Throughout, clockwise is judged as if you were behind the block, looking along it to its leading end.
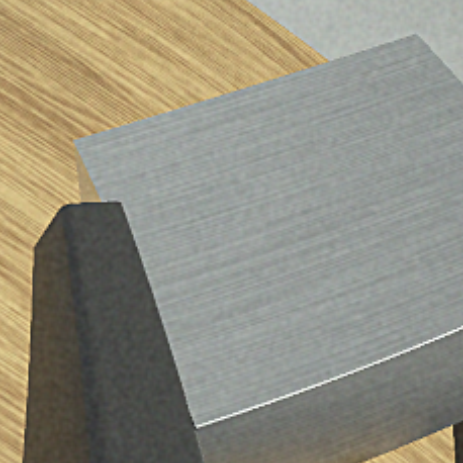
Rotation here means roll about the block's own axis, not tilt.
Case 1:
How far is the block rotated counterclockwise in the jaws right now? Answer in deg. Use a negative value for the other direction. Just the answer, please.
+20
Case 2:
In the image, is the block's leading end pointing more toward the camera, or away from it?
Away
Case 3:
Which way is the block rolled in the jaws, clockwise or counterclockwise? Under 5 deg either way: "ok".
Counterclockwise
